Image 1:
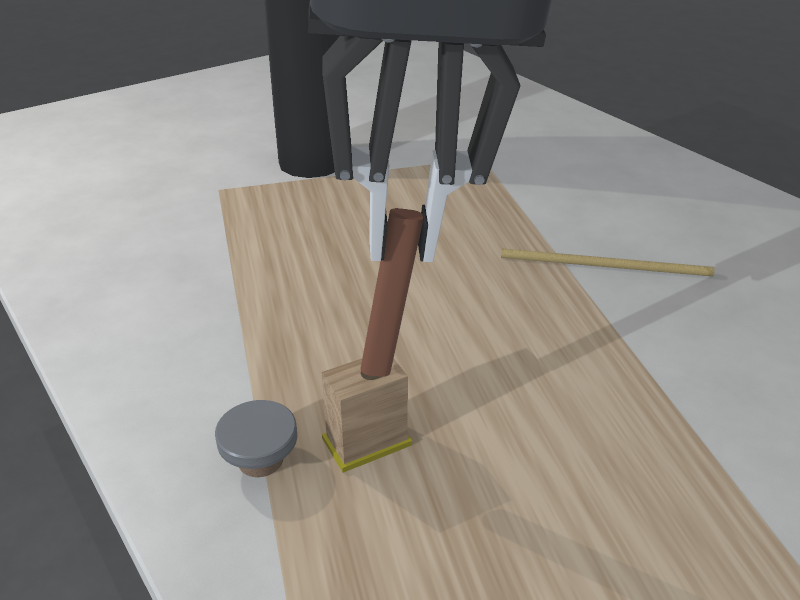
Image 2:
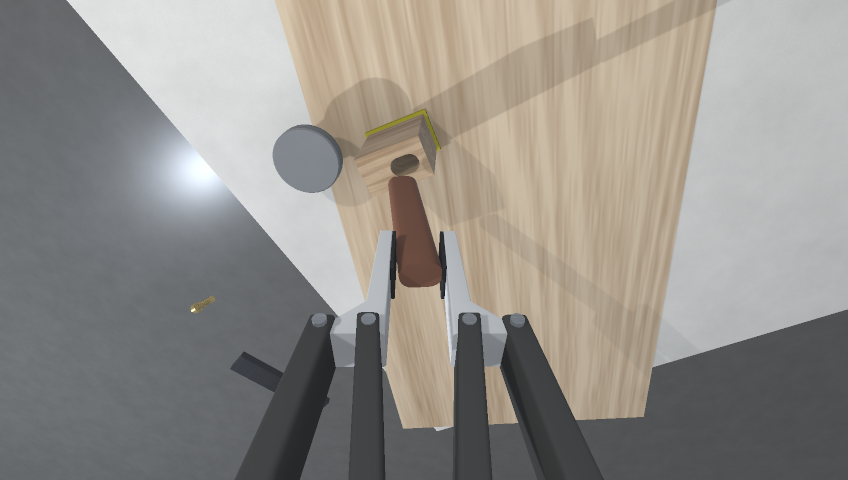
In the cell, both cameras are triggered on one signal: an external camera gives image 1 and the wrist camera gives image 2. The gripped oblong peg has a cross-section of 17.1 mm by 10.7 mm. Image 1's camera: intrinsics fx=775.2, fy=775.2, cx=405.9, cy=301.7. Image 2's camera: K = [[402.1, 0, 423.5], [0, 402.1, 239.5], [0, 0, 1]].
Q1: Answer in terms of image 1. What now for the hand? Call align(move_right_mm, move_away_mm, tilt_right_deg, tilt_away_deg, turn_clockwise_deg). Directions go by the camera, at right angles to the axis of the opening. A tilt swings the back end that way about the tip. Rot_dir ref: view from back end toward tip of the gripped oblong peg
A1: align(0.2, 8.9, -10, -3, -23)
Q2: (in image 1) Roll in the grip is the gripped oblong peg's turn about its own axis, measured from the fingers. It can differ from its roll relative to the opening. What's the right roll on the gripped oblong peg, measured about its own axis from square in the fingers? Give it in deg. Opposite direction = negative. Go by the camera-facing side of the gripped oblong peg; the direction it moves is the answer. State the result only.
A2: 0
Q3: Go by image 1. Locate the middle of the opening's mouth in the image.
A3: (376, 371)
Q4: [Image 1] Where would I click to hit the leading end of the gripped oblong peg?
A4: (375, 370)
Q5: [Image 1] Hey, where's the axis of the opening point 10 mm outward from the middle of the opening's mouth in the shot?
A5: (375, 358)
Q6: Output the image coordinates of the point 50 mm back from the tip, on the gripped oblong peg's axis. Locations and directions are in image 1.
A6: (390, 296)
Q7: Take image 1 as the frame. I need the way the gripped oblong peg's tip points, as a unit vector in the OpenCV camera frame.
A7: [-0.18, 0.82, 0.54]
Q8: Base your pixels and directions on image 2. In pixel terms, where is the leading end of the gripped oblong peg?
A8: (402, 184)
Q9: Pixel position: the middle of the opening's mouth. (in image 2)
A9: (404, 165)
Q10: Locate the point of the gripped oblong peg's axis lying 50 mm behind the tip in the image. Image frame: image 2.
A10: (409, 220)
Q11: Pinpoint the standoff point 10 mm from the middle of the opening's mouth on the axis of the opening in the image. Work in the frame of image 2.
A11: (403, 171)
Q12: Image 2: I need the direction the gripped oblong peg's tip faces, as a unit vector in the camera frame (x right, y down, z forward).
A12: [-0.12, -0.47, 0.87]
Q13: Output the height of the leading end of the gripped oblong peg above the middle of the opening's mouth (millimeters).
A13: 9.0 mm
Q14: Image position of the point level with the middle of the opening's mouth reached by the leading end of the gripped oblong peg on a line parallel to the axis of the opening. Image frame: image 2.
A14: (404, 178)
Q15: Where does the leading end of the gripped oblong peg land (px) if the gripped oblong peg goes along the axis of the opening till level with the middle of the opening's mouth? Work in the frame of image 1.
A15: (375, 381)
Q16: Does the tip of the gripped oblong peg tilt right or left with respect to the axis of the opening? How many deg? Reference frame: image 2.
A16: Left, 9 degrees
